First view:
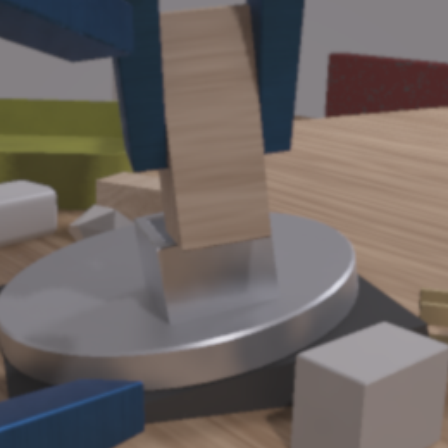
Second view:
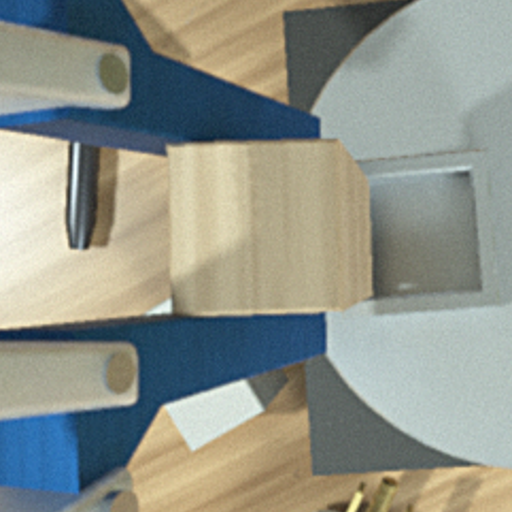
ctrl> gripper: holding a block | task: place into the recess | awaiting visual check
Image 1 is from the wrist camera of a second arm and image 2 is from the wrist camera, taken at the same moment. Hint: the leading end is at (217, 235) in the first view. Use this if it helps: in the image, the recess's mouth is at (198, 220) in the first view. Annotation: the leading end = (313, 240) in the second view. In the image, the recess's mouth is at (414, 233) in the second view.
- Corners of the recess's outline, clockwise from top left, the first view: (148, 218), (226, 201), (252, 222), (167, 241)
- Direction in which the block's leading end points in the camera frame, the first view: [0.10, 0.97, 0.24]
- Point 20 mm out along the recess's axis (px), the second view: (403, 224)
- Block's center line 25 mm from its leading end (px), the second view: (293, 235)
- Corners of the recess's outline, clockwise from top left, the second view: (351, 179), (469, 169), (478, 289), (359, 298)
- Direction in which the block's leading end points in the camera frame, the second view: [0.00, 0.02, 1.00]
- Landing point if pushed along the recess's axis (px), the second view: (315, 240)
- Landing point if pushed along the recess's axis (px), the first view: (217, 240)
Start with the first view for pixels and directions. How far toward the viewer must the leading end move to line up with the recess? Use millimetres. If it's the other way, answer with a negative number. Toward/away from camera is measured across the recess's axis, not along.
-19.5
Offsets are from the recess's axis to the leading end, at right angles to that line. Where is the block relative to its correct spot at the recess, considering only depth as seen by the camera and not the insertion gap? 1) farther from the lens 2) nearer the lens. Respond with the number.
2
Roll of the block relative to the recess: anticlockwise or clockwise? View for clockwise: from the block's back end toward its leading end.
Clockwise
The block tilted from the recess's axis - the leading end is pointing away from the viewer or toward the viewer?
Toward
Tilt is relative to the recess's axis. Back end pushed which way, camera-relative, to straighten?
Toward the camera.
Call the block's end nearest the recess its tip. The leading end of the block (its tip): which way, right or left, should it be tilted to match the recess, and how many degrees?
Right, 2°
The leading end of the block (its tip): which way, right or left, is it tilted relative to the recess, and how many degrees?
Left, 2°
